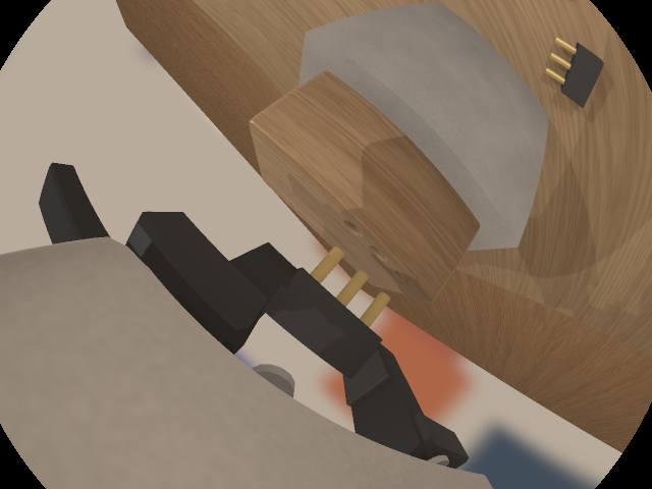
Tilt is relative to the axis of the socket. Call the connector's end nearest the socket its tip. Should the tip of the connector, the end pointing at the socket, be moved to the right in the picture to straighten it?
Yes
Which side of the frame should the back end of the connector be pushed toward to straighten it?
Left
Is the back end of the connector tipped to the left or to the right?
right
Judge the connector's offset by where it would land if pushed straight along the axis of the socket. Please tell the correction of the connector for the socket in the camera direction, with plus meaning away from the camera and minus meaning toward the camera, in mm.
-5.6 mm
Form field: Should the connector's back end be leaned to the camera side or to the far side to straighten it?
The back end should be leaned 8° to the far side.
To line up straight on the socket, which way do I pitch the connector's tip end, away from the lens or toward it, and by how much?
Toward the lens, 8°
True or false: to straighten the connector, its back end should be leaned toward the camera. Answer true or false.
false
